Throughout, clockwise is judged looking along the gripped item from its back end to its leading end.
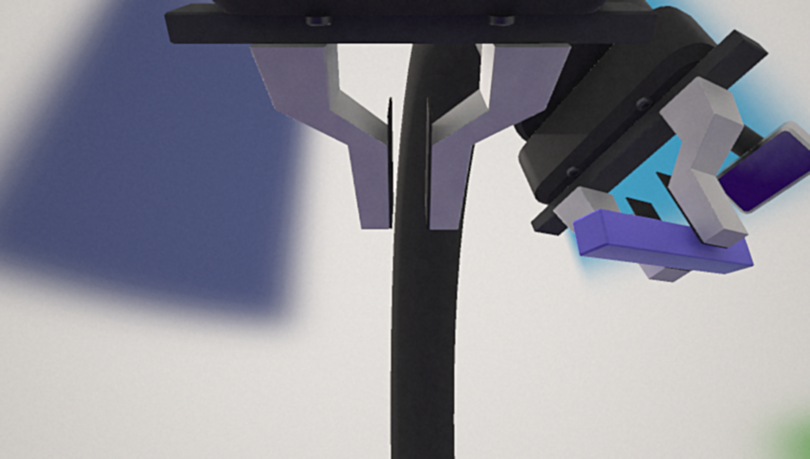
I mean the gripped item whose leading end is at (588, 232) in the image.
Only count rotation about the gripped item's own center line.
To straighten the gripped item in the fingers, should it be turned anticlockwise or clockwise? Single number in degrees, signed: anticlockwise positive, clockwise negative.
-15

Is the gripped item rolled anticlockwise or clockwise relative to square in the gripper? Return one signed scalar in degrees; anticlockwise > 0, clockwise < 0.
+15

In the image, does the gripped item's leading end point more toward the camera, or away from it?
Toward
